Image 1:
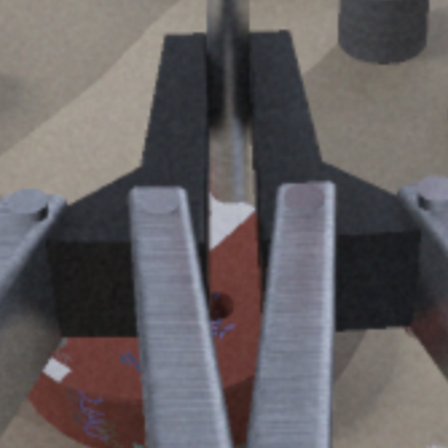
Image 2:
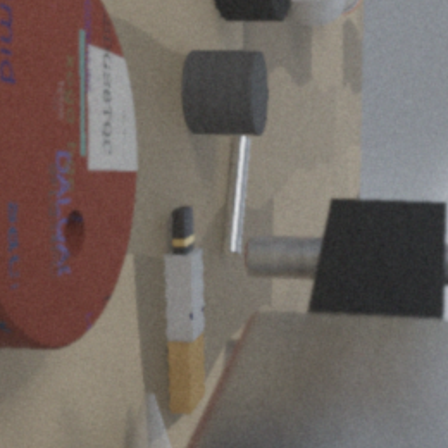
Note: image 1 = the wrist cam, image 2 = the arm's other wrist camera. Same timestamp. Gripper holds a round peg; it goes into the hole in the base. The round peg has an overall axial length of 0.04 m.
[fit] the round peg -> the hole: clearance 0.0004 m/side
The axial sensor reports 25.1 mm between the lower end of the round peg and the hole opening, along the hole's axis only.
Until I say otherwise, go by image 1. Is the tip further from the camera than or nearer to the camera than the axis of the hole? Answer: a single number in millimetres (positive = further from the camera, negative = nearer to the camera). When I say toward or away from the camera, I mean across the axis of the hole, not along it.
0
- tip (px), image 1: (230, 193)
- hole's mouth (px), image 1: (214, 306)
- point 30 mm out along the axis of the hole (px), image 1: (208, 169)
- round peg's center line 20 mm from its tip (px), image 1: (229, 88)
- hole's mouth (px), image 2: (75, 233)
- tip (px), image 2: (248, 255)
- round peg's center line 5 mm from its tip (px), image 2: (283, 257)
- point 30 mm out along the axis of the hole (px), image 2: (280, 240)
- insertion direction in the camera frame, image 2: [-0.99, -0.04, 0.10]
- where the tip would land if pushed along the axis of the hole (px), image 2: (81, 249)
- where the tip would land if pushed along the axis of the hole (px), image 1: (234, 305)
